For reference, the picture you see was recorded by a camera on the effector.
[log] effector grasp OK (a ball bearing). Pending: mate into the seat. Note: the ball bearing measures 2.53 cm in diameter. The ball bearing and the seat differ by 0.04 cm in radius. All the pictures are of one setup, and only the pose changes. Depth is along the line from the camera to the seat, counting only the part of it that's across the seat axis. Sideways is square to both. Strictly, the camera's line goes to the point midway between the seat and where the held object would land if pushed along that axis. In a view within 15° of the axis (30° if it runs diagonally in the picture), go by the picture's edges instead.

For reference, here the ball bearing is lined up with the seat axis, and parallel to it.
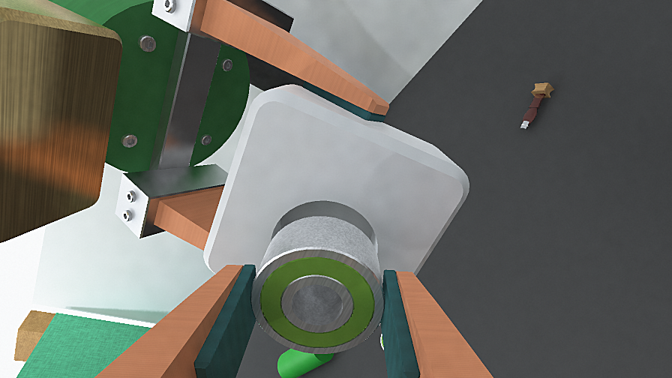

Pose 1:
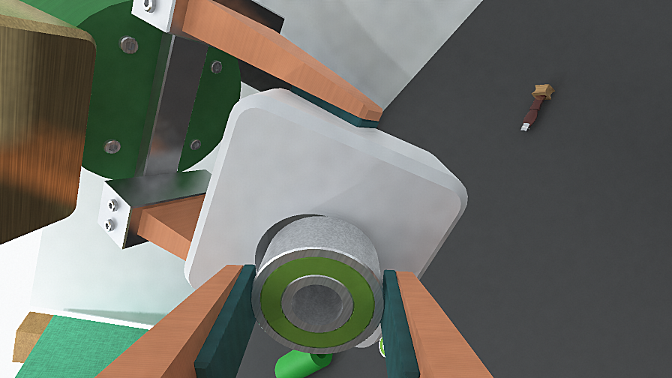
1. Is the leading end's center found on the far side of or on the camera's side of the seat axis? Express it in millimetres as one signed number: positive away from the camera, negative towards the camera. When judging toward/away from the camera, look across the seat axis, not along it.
-1.0
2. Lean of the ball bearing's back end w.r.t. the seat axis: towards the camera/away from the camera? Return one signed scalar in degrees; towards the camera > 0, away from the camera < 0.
0
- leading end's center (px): [321, 266]
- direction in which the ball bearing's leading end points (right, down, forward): [0.03, -0.34, 0.94]

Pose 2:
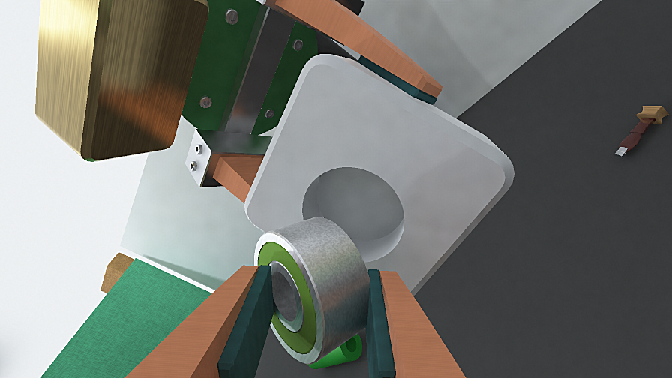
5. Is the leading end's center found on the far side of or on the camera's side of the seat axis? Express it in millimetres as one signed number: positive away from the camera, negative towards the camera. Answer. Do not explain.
+7.3
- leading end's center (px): [329, 274]
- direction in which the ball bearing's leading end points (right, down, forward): [0.76, -0.15, 0.63]

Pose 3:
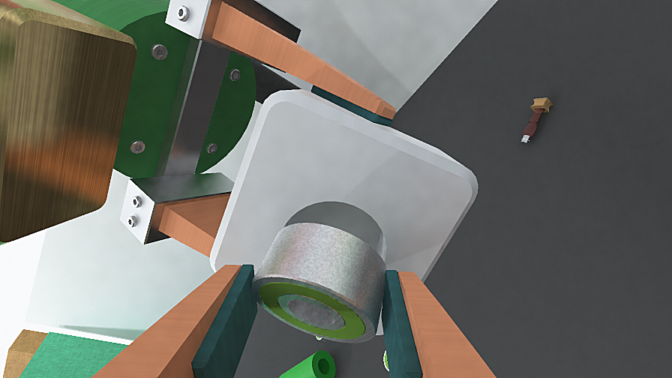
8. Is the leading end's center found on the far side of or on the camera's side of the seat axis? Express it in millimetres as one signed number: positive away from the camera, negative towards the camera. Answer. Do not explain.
-2.0
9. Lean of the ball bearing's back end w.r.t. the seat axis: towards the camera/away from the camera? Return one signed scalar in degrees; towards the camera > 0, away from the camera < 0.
-28
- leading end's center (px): [329, 261]
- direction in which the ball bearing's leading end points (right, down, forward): [0.29, -0.66, 0.69]

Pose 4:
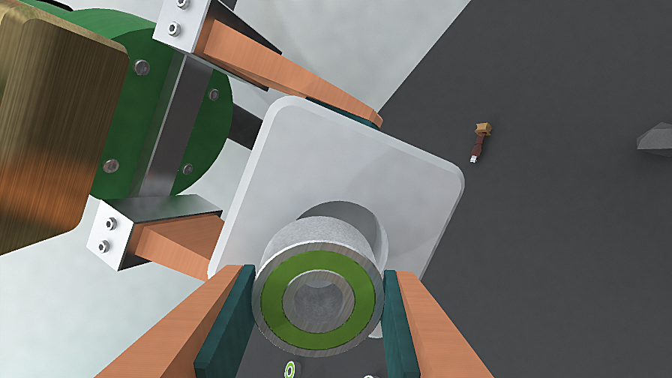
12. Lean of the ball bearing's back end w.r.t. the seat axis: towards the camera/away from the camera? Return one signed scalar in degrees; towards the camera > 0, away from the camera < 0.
-3
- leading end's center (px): [318, 269]
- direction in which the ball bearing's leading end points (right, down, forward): [-0.06, -0.24, 0.97]

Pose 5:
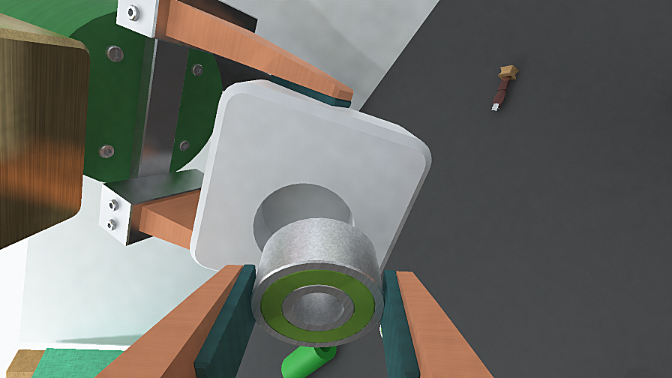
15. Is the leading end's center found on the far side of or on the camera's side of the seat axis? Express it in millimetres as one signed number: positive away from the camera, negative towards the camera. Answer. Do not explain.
+0.8
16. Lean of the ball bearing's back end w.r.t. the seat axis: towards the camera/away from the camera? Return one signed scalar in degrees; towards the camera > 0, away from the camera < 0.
-11
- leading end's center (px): [319, 263]
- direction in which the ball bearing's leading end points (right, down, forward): [-0.02, -0.50, 0.86]

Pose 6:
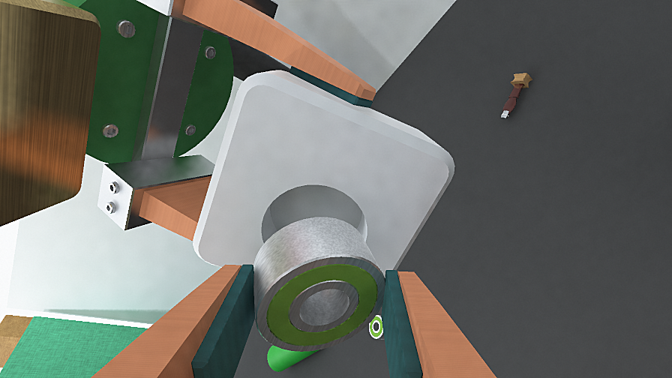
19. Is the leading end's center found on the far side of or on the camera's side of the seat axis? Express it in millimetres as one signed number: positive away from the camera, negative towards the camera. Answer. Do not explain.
+2.1
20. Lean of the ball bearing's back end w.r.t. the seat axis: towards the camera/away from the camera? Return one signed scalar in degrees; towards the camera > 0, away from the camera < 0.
-5
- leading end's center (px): [312, 264]
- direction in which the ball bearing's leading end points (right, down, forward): [-0.27, -0.45, 0.85]

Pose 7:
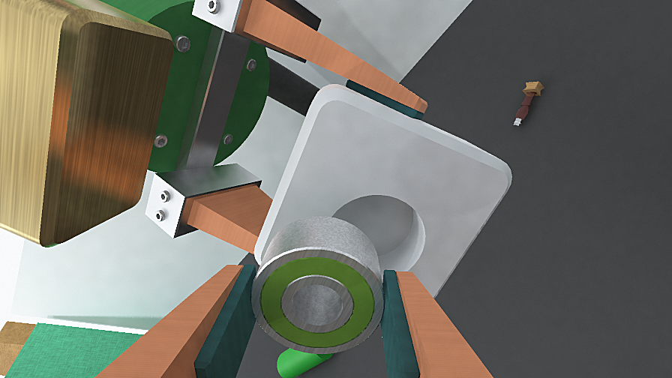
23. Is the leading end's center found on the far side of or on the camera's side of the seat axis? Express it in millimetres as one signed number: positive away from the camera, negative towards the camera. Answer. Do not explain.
-1.5
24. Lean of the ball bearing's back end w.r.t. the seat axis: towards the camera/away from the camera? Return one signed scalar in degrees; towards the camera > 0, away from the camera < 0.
0
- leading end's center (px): [321, 266]
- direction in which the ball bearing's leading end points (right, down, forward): [0.03, -0.34, 0.94]
